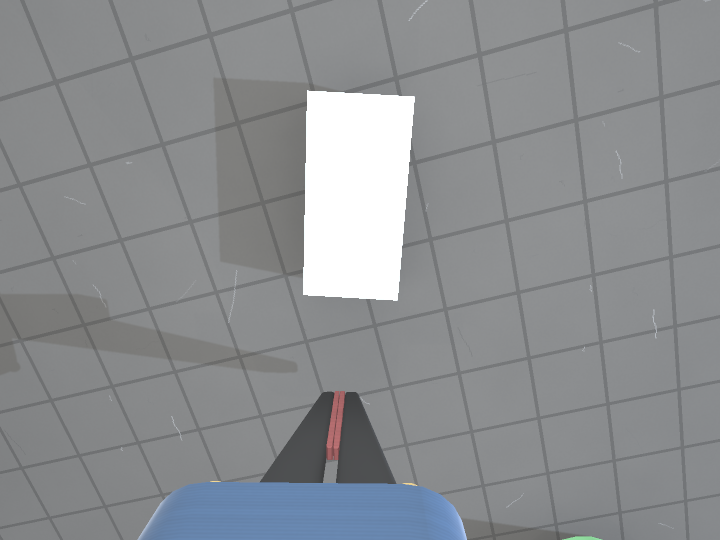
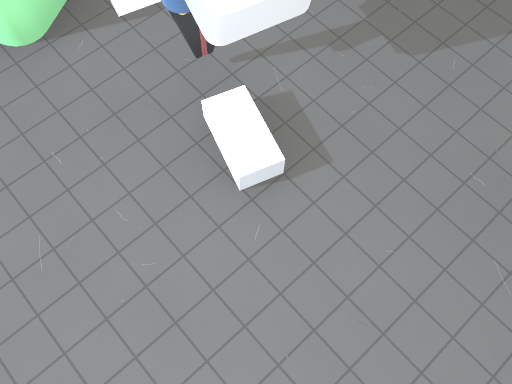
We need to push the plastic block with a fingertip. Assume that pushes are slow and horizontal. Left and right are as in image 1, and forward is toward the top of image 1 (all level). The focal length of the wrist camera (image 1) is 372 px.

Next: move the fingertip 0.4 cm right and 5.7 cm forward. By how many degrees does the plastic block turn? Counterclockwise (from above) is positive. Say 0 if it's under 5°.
0
